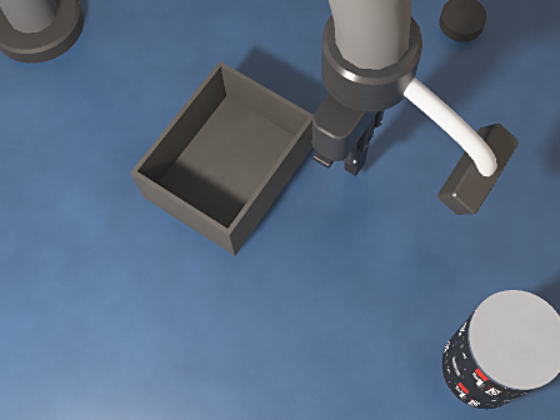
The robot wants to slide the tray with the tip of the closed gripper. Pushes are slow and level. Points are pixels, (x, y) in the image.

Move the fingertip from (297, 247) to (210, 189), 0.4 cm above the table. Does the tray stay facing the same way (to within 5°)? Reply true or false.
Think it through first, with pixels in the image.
In the image, it goes mostly left.
The center of mass is at (228, 160). Projected to the push's height, it's at (229, 168).
The push's line passes below the center of mass.
Pushing left, below the center of mass, turns it clockwise.
Answer: false
